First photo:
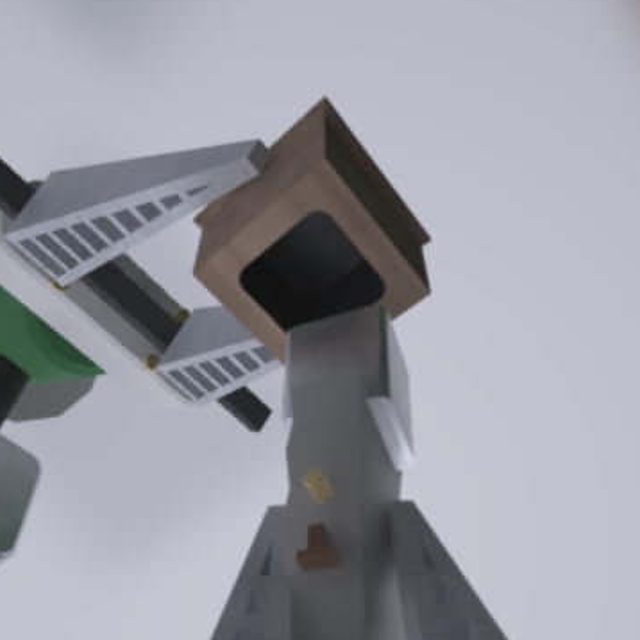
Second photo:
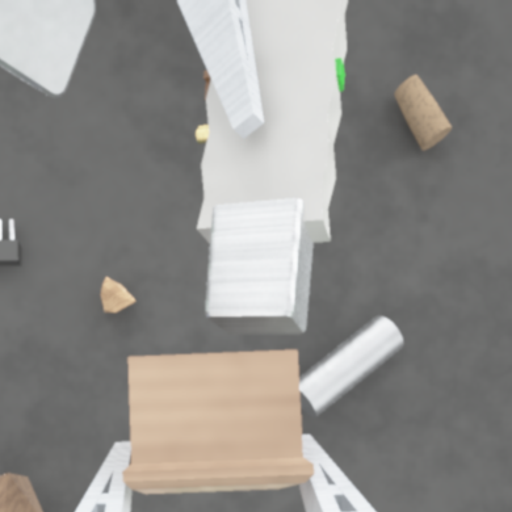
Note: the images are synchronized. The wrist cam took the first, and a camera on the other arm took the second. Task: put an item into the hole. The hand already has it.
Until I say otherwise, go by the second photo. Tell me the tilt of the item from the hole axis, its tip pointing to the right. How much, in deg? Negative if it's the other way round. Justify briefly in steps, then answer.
Tip at (256, 325)
50 mm back along its center line: (276, 77)
If it were straight, that would be at (245, 97)
The difference has a component of 29.5 px to the right
At about 4.84 px/mm, that's 29.5 / 4.84 = 6.1 mm
Its tail end leans asin(6.1 / 50) = 7° that way, so its tip points to the left
Answer: -7

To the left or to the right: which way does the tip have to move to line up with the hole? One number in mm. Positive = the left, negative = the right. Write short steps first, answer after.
Tip at (256, 325), hole at (210, 373)
Gap along the axis ≈ 9.8 mm
Pushed straight in, it lands at (258, 371)
Its miss has a component of 48.9 px to the right
Scale that way ≈ 4.84 px/mm
Offset = 48.9 / 4.84 = 10.1 mm
Answer: 10.1

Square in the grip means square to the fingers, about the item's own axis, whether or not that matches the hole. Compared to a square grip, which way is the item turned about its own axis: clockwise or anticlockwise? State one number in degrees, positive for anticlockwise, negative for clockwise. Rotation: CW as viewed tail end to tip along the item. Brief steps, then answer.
Across its tip, its midline runs from (217, 325) to (297, 325)
Square in the fingers, that would run from (223, 328) to (293, 322)
So it's rolled about 19° anticlockwise
Answer: 19

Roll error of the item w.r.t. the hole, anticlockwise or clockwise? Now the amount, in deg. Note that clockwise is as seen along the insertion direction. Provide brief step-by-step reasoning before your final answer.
Across its tip, its midline runs from (217, 325) to (297, 325)
Matched to the hole, that would run from (215, 322) to (297, 328)
So it's rolled about 20° clockwise
Answer: Clockwise, 20°

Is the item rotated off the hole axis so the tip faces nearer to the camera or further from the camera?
Further

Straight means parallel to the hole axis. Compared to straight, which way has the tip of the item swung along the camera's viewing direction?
Away from the camera
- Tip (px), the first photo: (349, 352)
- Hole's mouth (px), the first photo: (312, 284)
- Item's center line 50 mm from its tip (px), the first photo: (349, 597)
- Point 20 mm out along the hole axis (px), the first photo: (312, 346)
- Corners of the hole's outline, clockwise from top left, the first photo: (231, 277), (320, 203), (392, 290), (305, 353)
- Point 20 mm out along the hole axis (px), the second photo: (206, 279)
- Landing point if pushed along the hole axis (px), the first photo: (347, 322)
